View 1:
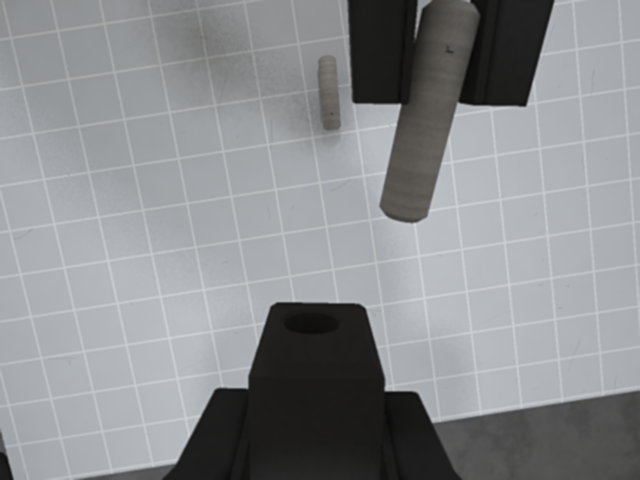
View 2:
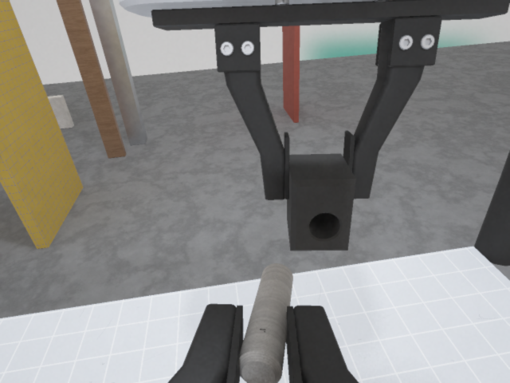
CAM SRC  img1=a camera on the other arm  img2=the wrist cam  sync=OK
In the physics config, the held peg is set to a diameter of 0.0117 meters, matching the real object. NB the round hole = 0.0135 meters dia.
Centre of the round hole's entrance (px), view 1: [311, 320]
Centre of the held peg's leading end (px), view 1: [401, 217]
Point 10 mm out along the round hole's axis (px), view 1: [312, 281]
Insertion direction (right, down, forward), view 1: [-0.02, 0.98, 0.22]
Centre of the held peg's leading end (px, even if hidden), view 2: [278, 274]
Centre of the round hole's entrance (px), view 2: [324, 227]
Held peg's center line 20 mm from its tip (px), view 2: [271, 308]
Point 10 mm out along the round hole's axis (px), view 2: [328, 240]
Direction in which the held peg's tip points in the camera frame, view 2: [0.17, -0.31, 0.94]
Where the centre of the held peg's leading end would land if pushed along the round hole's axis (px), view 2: [276, 237]
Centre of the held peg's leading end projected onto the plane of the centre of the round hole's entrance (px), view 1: [395, 313]

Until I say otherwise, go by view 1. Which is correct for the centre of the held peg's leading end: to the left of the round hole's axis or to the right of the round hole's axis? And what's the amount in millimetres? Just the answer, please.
20.5 mm right

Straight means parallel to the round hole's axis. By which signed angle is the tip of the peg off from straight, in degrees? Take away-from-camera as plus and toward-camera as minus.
+8°

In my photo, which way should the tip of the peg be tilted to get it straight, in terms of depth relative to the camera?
Toward the camera

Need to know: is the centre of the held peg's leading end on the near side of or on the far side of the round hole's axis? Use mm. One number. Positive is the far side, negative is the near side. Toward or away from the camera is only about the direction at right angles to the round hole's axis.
7.0

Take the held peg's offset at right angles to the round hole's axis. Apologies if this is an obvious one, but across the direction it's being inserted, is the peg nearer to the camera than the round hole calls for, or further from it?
further

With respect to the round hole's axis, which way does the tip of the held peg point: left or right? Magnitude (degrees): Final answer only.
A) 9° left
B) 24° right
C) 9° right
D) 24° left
A

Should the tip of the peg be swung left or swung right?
It should be swung right.

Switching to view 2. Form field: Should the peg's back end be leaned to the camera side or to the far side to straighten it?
The back end should be leaned 10° to the far side.

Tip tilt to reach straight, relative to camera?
10° toward the camera.
